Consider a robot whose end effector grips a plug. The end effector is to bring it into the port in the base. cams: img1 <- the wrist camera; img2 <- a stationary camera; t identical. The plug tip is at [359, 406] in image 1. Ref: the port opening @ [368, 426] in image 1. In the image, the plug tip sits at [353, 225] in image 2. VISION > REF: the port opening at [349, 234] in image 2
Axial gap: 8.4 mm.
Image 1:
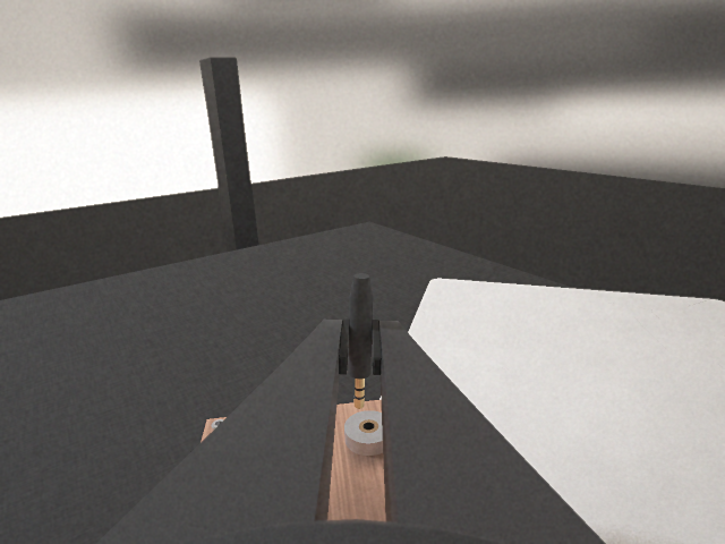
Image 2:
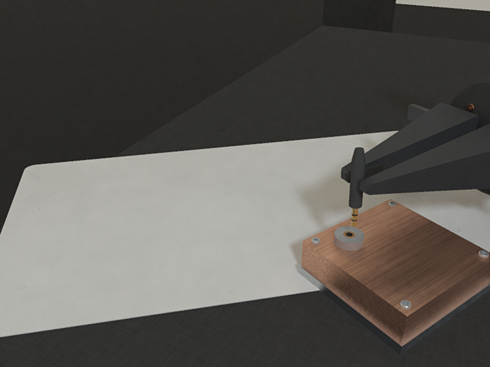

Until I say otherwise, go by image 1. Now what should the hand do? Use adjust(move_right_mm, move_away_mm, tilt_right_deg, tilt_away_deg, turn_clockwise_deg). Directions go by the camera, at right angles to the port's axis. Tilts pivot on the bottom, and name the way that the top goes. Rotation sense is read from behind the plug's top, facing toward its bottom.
adjust(3.2, -0.2, -3, -1, 0)
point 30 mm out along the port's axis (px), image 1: [366, 353]
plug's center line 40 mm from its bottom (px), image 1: [361, 303]
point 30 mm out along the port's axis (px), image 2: [354, 192]
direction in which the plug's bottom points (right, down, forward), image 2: [0.04, 0.88, 0.47]
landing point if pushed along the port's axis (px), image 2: [352, 237]
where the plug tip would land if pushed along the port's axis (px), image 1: [359, 426]
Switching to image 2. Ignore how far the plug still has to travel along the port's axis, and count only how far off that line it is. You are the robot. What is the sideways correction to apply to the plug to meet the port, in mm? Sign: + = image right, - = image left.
-2 mm
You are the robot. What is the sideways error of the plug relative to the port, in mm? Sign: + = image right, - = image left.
+2 mm
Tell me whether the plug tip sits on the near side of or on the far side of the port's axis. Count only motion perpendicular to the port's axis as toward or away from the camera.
near side
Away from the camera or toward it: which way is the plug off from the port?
toward
